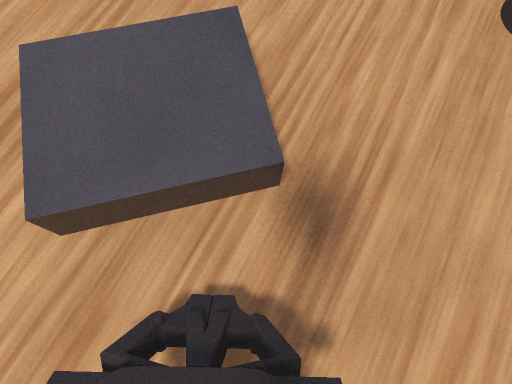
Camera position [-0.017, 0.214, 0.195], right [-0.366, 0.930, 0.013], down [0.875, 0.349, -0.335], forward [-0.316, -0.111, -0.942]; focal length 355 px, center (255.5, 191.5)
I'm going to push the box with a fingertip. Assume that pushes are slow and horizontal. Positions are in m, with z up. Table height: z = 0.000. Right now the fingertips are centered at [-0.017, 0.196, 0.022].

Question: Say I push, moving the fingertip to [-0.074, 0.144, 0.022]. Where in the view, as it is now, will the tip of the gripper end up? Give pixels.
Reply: [168, 161]

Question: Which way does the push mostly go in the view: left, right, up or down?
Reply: up

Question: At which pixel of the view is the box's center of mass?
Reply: [152, 116]

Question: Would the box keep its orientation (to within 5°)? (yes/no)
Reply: yes
